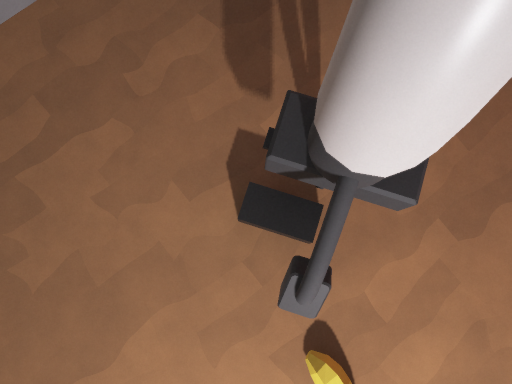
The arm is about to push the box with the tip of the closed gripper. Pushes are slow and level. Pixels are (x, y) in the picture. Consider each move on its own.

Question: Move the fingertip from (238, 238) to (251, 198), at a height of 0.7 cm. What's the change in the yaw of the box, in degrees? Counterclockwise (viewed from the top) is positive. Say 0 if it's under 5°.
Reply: -36

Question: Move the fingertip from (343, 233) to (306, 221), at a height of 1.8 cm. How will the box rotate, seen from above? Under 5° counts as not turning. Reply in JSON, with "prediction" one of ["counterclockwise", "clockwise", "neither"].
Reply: {"prediction": "neither"}

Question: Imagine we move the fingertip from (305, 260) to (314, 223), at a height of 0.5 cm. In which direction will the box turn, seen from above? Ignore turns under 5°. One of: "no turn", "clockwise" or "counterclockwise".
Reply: counterclockwise

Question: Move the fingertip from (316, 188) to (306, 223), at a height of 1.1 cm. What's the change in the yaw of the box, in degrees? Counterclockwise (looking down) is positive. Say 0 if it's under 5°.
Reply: -30

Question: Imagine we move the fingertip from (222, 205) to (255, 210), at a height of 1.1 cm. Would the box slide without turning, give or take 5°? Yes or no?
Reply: Yes

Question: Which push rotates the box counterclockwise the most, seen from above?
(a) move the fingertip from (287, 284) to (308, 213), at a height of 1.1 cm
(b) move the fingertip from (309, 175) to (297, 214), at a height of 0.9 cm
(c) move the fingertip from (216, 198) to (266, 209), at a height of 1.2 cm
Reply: (a)

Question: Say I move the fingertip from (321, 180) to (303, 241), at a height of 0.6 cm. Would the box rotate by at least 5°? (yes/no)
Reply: yes

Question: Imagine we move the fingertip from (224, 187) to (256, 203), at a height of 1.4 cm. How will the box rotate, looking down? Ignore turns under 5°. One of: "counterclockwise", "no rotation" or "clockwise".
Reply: no rotation

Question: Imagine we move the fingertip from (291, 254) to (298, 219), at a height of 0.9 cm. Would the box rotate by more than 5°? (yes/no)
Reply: yes

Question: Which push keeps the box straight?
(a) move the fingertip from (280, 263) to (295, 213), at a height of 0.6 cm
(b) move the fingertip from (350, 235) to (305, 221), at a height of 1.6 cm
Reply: (b)

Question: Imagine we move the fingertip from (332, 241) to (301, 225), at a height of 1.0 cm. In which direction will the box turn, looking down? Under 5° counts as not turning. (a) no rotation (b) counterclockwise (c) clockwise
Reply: a
